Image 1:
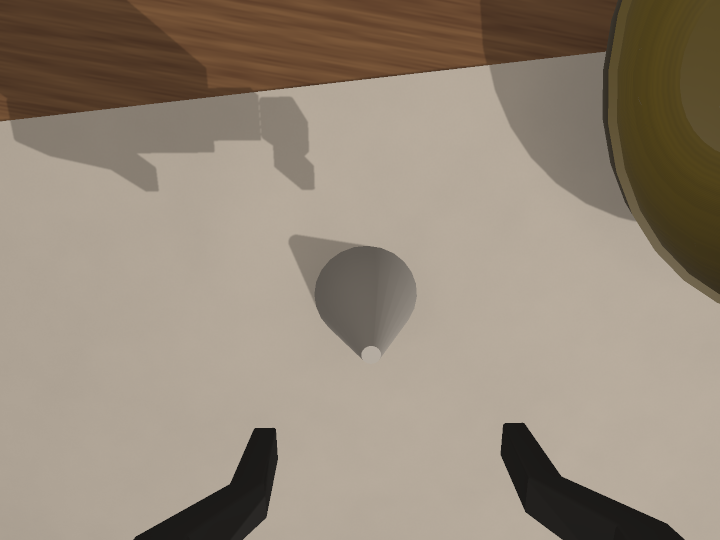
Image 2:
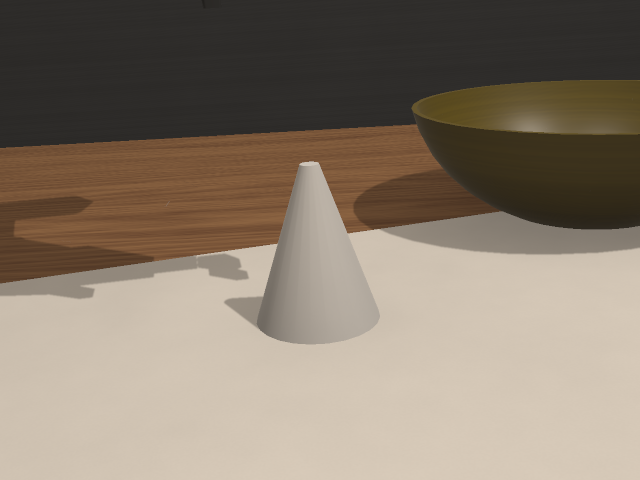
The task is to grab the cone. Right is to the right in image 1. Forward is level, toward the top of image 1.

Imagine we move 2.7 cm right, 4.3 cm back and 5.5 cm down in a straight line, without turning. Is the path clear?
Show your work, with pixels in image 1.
Path of the gripper's tip: (389, 442) to (445, 448)
Height above the table: 12.2 cm to 6.8 cm
Nothing is in the way.
Answer: Yes.
